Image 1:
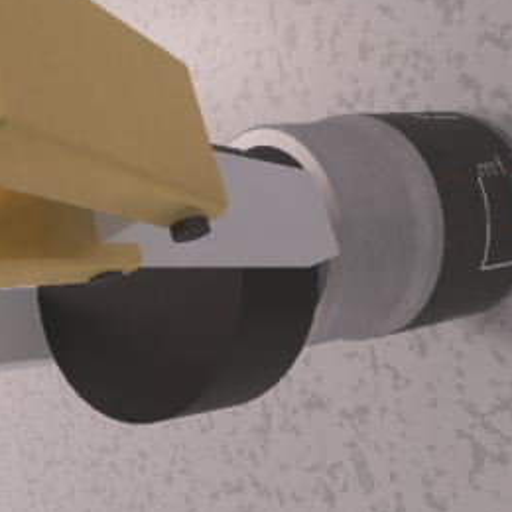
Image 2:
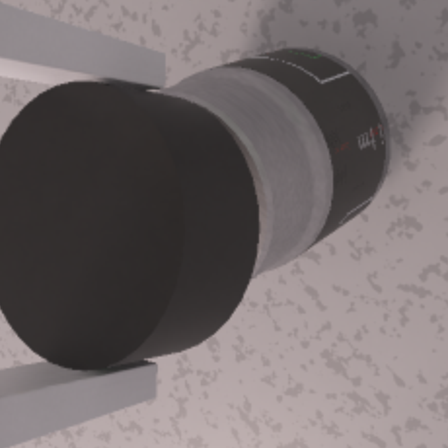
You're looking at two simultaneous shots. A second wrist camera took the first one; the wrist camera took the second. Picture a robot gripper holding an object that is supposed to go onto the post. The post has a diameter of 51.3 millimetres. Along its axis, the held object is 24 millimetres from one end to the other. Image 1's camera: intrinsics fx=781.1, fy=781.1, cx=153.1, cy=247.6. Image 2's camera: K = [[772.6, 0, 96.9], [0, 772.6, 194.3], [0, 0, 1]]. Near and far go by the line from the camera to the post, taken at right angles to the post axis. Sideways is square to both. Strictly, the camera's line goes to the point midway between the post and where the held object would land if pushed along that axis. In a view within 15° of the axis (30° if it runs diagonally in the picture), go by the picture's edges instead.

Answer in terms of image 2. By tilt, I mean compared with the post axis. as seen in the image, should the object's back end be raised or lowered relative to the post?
it should be lowered.

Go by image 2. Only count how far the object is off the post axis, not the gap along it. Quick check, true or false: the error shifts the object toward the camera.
True

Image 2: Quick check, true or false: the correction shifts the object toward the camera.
False

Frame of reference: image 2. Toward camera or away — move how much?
6 mm away from the camera.

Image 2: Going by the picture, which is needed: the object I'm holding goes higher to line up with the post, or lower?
higher
